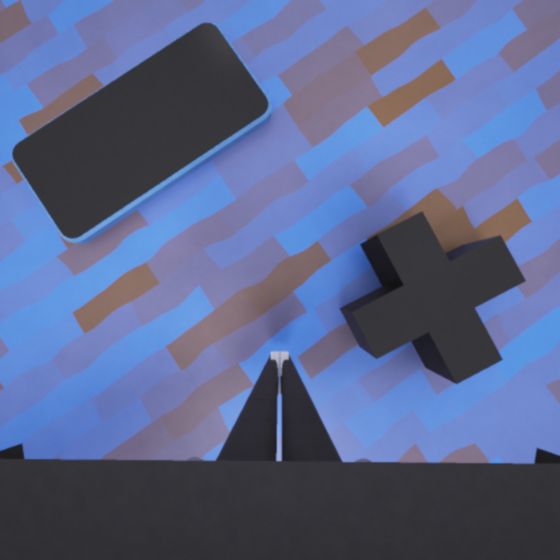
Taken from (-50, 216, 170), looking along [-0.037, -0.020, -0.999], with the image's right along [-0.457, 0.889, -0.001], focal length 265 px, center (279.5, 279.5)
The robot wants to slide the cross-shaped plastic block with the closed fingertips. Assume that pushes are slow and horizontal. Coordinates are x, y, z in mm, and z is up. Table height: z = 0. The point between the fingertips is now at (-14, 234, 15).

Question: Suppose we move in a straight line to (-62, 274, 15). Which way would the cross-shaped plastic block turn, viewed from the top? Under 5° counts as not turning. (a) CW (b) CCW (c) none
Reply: c

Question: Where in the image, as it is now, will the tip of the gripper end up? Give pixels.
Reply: (379, 317)
